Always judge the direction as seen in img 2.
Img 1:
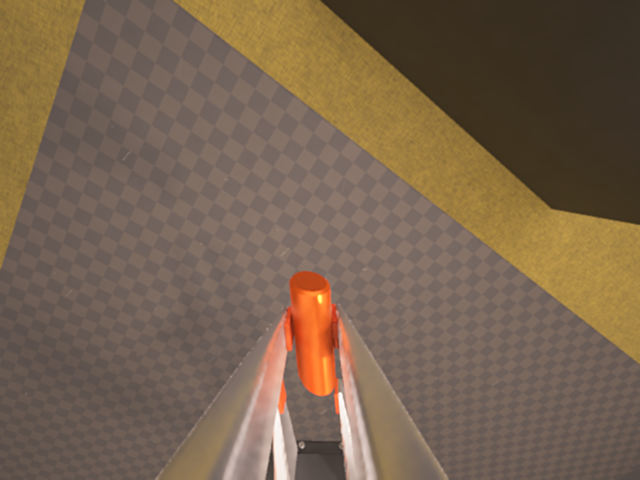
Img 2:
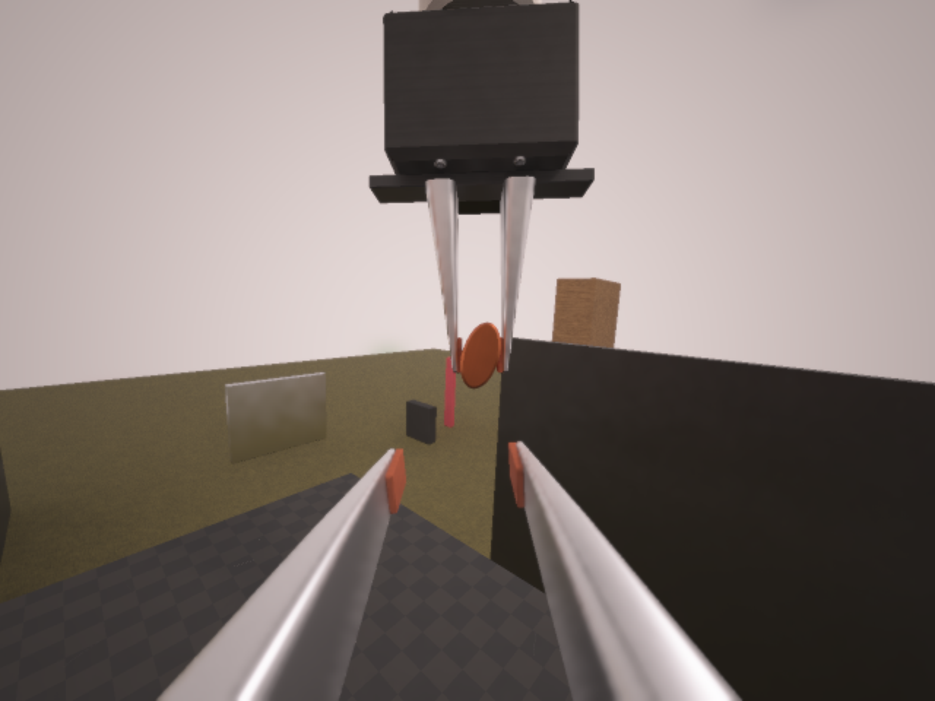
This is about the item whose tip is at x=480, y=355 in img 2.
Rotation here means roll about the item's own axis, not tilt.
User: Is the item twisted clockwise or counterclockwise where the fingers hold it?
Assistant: clockwise

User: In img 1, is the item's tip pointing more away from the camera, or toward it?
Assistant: away
